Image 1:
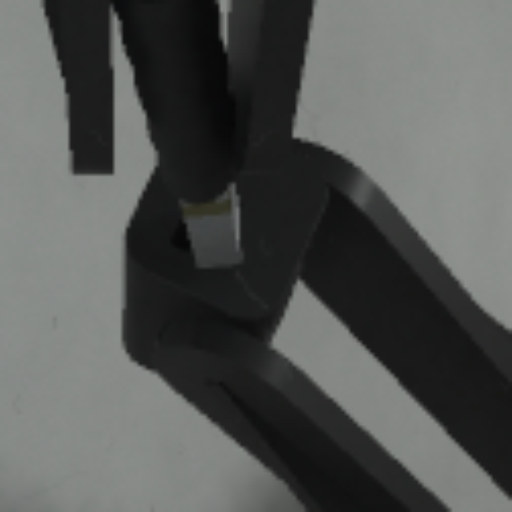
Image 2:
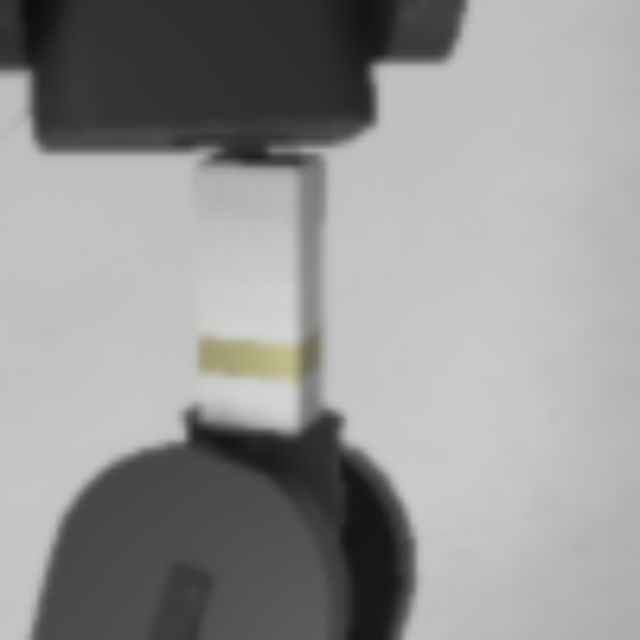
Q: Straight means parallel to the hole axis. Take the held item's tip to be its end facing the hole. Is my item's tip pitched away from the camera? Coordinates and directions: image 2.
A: No.
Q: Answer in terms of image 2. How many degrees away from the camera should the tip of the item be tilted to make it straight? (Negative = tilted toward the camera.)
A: 13°
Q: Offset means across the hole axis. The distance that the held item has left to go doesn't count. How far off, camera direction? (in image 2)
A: 2.1 mm too close to the camera.
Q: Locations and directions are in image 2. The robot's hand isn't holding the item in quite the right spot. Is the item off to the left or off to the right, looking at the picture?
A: It's off to the right.
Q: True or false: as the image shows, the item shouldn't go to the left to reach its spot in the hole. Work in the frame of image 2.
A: False
